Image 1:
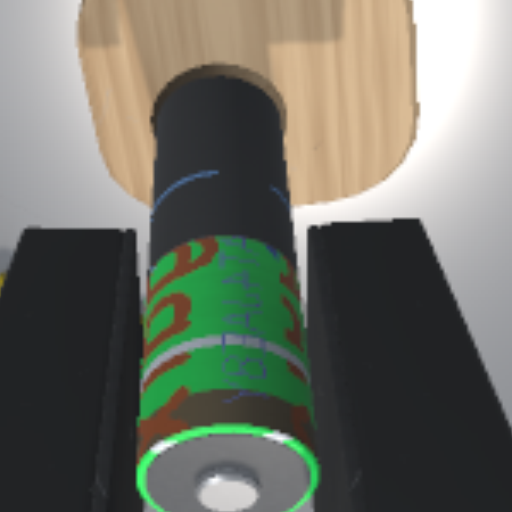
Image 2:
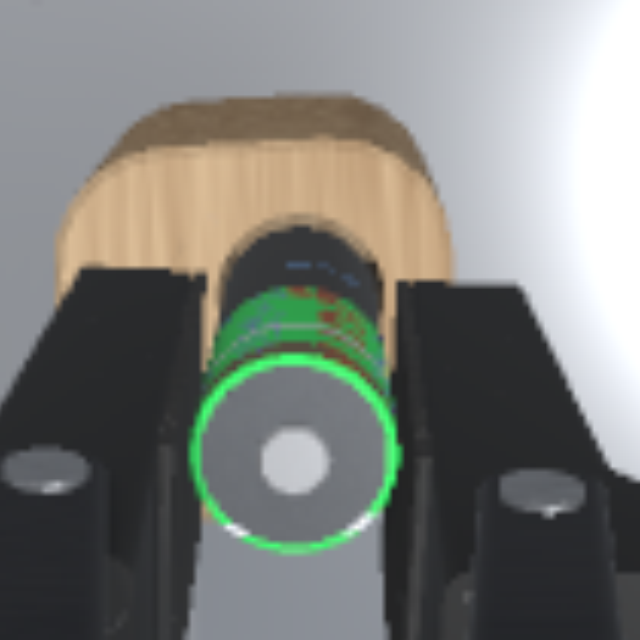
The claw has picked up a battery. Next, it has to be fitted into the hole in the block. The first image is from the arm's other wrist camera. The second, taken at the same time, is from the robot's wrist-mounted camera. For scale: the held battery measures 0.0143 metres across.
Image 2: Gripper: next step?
It's lined up and straight, so slide it straight in.
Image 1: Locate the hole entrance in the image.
(219, 121)
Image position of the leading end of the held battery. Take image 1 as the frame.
(219, 126)
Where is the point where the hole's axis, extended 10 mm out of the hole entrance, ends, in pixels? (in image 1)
(220, 173)
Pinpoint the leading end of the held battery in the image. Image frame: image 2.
(300, 300)
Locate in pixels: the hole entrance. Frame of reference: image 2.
(300, 296)
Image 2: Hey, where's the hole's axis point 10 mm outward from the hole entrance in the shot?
(299, 320)
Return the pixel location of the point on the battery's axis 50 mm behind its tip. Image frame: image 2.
(293, 456)
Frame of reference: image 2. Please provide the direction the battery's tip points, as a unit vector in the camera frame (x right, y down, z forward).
[-0.03, -0.14, 0.99]
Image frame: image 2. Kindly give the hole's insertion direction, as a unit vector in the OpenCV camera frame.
[-0.03, -0.15, 0.99]
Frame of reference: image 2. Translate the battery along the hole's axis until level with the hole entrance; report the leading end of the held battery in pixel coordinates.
(300, 297)
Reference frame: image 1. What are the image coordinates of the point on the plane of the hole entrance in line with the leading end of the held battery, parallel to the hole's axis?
(218, 120)
